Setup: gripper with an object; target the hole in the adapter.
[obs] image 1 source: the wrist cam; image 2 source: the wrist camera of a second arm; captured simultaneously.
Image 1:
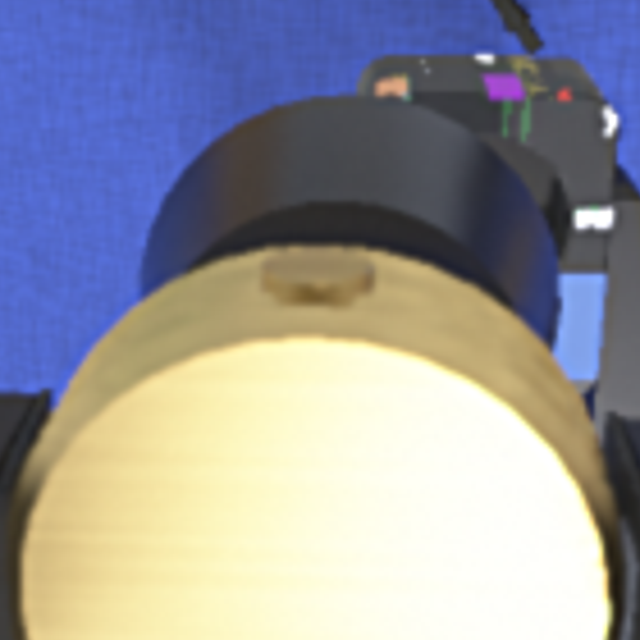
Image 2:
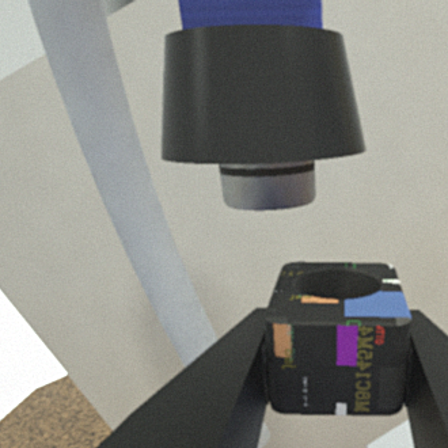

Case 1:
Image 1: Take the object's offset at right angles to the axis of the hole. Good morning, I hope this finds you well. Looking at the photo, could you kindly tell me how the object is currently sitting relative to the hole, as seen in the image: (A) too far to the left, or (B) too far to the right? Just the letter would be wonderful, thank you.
A
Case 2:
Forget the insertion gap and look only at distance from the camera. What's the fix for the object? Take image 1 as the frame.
Move it away from the camera.
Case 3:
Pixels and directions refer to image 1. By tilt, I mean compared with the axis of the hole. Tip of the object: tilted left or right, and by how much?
Right by 2°
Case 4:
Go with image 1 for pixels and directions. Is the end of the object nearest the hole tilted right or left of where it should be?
right
